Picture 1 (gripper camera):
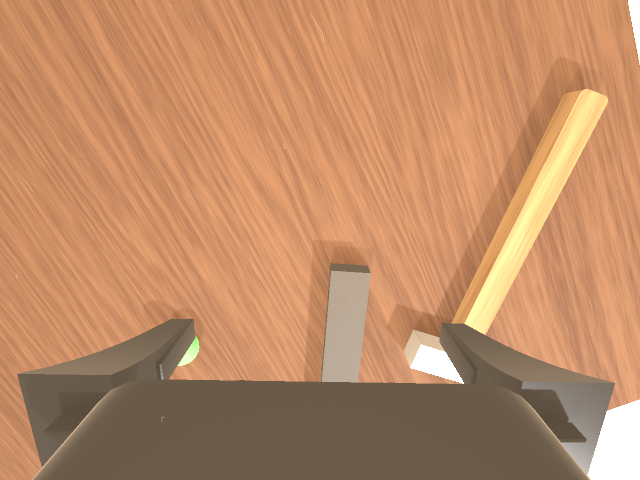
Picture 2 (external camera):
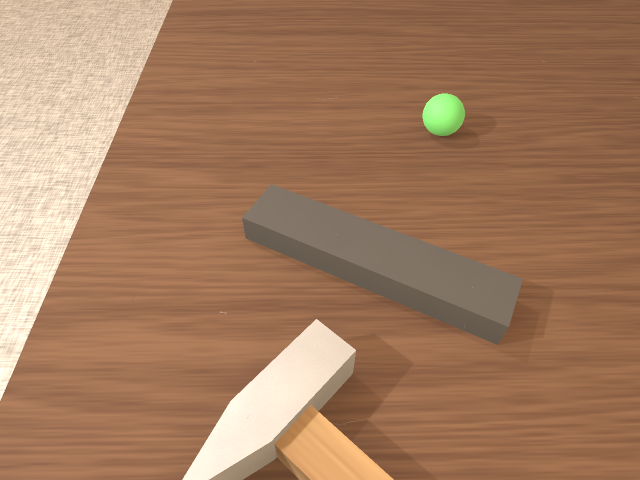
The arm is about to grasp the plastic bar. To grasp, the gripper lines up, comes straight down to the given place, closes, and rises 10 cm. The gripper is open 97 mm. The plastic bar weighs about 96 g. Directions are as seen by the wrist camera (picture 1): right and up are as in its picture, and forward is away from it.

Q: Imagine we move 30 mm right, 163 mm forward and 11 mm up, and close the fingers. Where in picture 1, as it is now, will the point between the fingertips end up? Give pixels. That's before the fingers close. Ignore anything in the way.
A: [352, 267]

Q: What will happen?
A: It's held firmly, and lifts cleanly.
